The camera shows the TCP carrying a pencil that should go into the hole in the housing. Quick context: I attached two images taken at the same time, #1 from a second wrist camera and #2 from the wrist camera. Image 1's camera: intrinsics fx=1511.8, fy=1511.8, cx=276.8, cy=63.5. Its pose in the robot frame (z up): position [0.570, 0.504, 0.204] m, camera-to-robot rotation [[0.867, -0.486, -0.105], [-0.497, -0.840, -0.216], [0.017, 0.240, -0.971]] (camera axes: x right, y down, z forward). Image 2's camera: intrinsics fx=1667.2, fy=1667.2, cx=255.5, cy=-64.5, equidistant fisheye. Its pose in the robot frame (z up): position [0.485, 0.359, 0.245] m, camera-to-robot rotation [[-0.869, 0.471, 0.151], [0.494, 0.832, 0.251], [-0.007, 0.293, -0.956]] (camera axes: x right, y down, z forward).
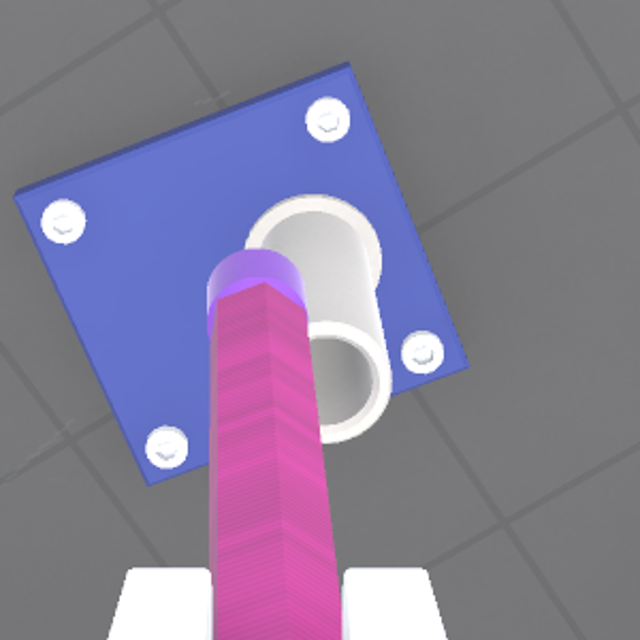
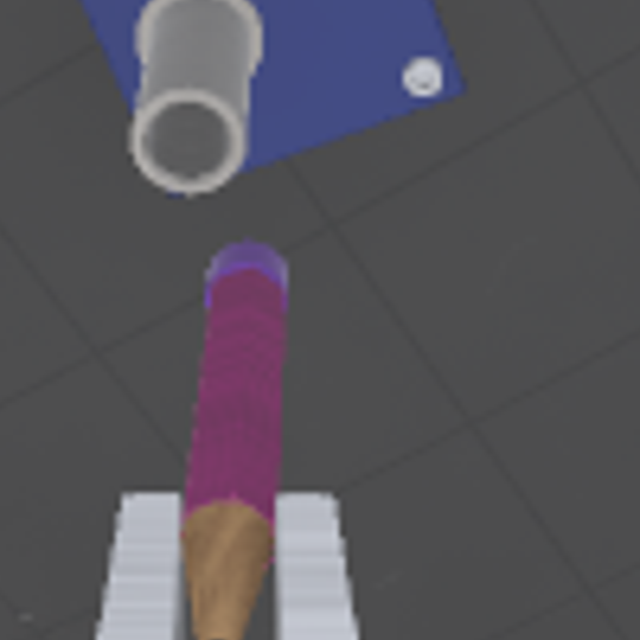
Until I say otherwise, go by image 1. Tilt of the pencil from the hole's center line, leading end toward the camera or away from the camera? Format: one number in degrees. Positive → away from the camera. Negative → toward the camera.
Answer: -4
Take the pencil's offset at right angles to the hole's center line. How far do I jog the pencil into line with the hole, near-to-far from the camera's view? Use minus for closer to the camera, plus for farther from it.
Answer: +16 mm
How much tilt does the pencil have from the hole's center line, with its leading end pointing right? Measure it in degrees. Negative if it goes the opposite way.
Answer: -1
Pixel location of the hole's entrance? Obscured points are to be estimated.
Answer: x=325, y=384
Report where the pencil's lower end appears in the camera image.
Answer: x=255, y=288
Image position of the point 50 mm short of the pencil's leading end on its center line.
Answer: x=272, y=587
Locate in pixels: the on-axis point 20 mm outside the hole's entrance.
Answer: x=335, y=471
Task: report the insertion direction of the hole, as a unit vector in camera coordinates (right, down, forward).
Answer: [-0.02, -0.24, 0.97]
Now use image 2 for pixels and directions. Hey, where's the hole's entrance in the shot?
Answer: x=188, y=142
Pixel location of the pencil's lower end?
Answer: x=248, y=274
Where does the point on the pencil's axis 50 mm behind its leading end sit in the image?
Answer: x=232, y=471
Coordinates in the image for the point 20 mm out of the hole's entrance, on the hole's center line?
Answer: x=181, y=210
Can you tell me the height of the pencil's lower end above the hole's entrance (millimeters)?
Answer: 8 mm
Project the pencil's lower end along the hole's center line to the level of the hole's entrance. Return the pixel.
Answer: x=249, y=245
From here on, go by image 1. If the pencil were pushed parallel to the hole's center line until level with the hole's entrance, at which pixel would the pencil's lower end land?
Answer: x=255, y=260
